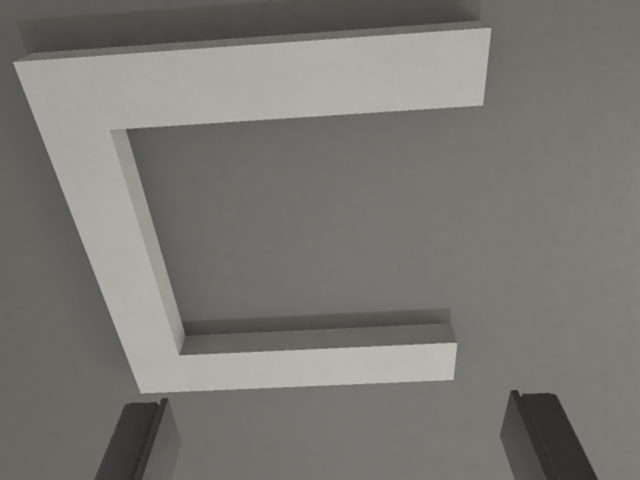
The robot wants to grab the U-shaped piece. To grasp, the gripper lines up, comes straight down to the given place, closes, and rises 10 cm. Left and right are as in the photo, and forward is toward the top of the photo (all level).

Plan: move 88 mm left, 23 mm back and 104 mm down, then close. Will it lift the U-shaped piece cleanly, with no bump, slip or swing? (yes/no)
yes

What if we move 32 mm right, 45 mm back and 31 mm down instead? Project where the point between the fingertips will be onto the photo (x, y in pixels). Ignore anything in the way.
[431, 429]

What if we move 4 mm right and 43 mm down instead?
[347, 296]
